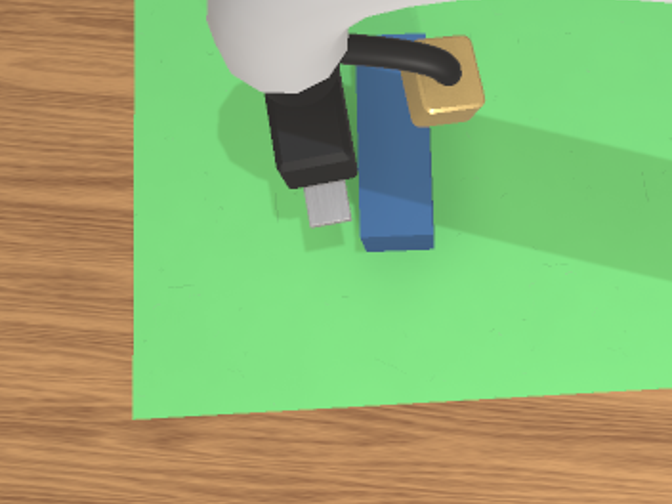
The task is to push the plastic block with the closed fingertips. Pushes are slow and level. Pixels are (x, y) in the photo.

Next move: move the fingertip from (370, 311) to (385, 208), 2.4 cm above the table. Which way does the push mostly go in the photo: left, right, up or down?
up

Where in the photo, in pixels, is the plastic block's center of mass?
(395, 144)

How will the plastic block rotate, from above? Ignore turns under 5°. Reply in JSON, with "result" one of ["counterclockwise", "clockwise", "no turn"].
{"result": "no turn"}
